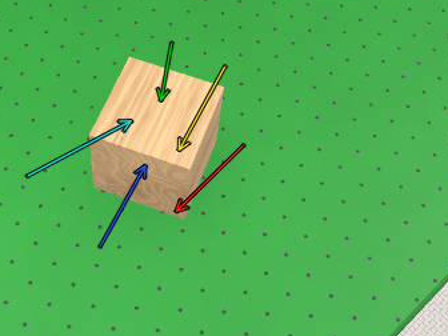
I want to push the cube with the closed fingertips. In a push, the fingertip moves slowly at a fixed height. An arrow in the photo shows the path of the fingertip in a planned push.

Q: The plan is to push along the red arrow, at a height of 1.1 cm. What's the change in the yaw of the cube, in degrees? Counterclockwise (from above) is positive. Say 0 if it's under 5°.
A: -19
